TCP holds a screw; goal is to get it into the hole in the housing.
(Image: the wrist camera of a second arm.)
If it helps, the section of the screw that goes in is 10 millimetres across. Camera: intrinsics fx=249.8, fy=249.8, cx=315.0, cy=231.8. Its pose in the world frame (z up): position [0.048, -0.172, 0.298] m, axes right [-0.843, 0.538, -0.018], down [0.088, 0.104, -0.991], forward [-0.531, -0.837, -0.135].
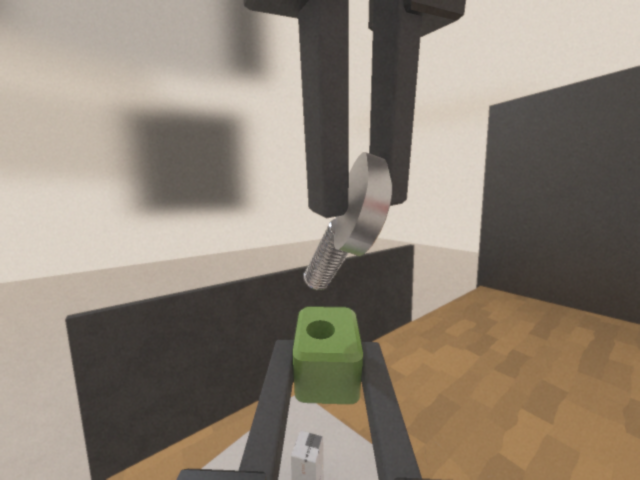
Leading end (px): (316, 279)
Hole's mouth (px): (320, 329)
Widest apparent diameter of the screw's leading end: 26 px
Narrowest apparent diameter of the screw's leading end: 20 px
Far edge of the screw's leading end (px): (318, 269)
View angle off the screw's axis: 40 deg
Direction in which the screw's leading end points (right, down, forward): [-0.31, 0.68, 0.66]
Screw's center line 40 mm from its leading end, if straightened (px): (316, 166)
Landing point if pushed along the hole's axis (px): (316, 323)
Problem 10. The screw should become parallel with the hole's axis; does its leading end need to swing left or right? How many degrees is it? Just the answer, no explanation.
Right, 19 deg
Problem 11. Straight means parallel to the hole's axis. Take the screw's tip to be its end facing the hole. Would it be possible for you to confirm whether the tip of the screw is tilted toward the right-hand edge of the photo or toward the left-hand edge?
It is tilted toward the left-hand edge.
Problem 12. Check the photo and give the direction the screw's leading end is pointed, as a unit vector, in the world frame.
[-0.02, -0.65, -0.76]
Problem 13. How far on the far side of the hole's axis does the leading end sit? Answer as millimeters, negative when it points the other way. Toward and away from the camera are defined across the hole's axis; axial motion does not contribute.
3.3
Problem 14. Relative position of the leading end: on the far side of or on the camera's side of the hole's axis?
Far side
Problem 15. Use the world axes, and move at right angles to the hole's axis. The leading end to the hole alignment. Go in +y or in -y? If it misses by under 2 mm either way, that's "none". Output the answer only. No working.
+y
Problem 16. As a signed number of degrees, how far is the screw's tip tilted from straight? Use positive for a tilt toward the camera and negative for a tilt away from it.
-27°
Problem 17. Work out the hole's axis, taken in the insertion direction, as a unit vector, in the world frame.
[-0.07, -0.14, -0.99]
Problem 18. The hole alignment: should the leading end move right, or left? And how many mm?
Right, 1.6 mm
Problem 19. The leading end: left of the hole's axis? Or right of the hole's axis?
Left
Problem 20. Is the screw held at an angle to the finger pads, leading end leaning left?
Yes
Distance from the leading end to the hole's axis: 3.6 mm
